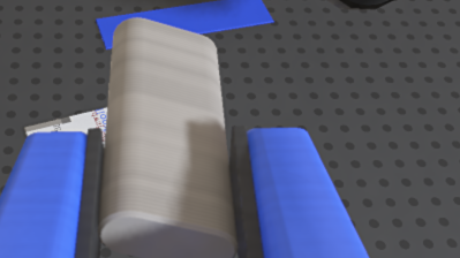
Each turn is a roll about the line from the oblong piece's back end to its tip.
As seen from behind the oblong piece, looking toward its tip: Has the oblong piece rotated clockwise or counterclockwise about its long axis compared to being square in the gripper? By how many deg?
clockwise, 20°

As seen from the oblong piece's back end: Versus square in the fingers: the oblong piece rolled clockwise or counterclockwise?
clockwise

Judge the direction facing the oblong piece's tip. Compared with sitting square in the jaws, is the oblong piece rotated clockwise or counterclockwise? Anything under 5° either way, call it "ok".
counterclockwise
